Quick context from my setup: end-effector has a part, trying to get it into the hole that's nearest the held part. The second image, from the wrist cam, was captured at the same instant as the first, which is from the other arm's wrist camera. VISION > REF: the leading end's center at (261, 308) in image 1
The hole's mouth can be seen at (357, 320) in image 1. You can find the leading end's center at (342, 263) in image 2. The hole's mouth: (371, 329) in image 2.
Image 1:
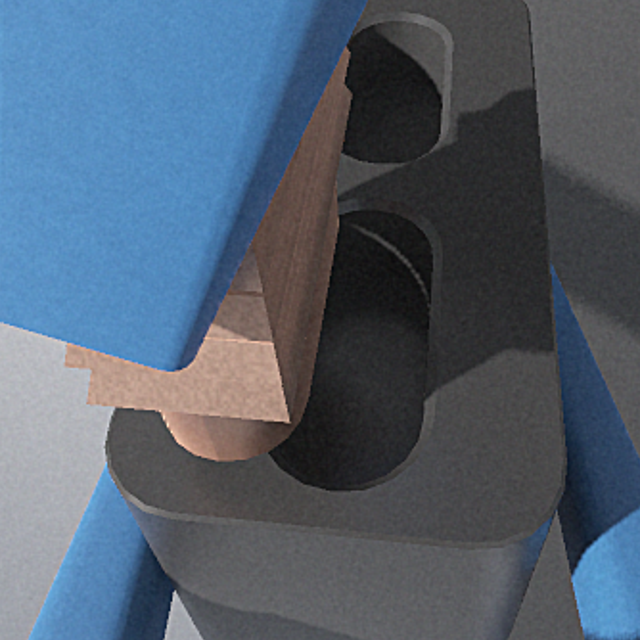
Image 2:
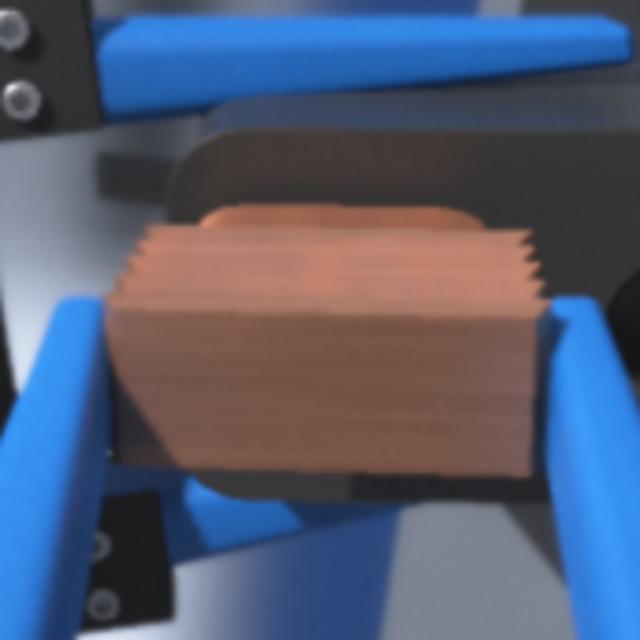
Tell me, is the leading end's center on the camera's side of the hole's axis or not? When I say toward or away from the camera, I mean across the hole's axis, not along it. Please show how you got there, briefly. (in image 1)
Image 1: leading end at (261, 308), hole at (357, 320)
Image 2: leading end at (342, 263), hole at (371, 329)
Let g be the gap along the axis, d the offset away from image 1's camera, and s the offset to the right in image 1
s ≈ -9.3 mm
In image 1 it looks 1.6 mm out along the axis: 0.59 g + 0.8 d + 0.08 s = 1.6
In image 2 it looks -2.7 mm across the axis (right is positive): 0.98 d + 0.2 s = -2.7
Solving: g = 5.1 mm, d = -0.9 mm
So: yes
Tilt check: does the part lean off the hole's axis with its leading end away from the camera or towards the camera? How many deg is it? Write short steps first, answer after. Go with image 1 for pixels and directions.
Leading end at (261, 308)
10 mm back along its center line: (247, 241)
If it were straight, that would be at (248, 238)
The difference has a component of 2.9 px towards the camera
At about 8.48 px/mm, that's 2.9 / 8.48 = 0.3 mm
Its rear end leans asin(0.3 / 10) = 2° that way, so its leading end points away from the camera
So: away, 2 deg
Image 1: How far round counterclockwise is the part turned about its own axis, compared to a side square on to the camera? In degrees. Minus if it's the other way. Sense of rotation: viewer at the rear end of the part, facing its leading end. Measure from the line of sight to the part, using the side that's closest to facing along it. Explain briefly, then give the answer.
Across its leading end, its midline runs from (200, 303) to (323, 313)
Square to the camera, that would run from (199, 323) to (322, 294)
So it's rolled about 21° clockwise
So: -21
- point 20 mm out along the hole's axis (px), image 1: (351, 179)
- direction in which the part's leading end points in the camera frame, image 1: [0.02, 0.69, 0.73]
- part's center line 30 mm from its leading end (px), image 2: (326, 371)
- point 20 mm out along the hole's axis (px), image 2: (374, 402)
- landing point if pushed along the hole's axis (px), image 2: (342, 249)
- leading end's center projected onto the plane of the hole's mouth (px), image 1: (267, 339)
